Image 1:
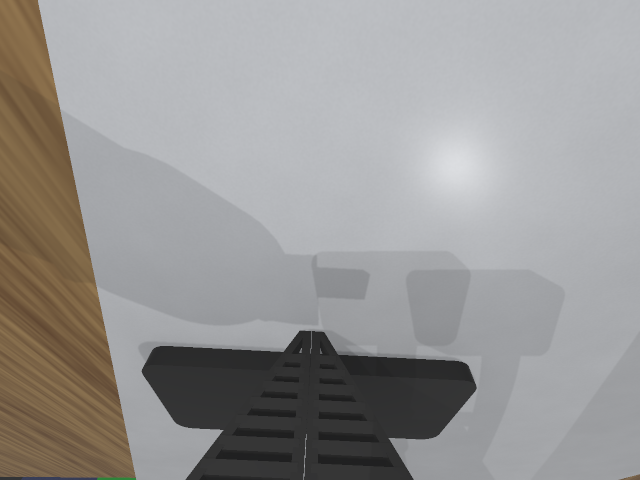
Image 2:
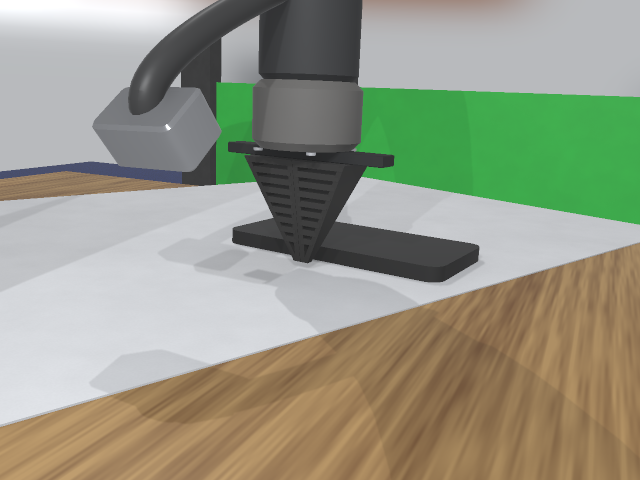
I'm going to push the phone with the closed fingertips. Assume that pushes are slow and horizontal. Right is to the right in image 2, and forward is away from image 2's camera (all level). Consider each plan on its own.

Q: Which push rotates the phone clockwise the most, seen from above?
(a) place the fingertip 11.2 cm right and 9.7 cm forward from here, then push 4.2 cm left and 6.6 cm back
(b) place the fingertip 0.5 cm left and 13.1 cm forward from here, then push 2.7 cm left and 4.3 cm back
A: (a)

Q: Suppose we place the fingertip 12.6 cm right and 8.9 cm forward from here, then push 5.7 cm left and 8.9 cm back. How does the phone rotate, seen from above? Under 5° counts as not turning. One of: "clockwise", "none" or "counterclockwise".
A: clockwise

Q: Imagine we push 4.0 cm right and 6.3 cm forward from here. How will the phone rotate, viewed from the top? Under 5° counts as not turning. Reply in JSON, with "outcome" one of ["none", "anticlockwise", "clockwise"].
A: {"outcome": "none"}

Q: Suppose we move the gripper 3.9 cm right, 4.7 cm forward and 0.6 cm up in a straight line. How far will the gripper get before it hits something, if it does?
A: About 1.9 cm

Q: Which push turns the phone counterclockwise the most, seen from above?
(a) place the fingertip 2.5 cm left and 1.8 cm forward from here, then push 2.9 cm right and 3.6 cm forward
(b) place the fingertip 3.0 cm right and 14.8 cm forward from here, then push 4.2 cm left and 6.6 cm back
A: (b)

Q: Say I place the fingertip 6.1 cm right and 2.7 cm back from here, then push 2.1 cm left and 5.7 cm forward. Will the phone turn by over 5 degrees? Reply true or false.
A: true

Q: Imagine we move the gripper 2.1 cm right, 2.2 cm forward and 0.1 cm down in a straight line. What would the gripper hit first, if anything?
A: The phone

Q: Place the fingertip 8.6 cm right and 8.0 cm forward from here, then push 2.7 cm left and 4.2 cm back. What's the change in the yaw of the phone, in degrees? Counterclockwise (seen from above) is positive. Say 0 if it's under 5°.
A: -18

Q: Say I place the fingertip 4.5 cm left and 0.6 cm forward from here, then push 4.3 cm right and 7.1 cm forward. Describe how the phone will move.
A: It slides, and turns clockwise by about 25° (seen from above).
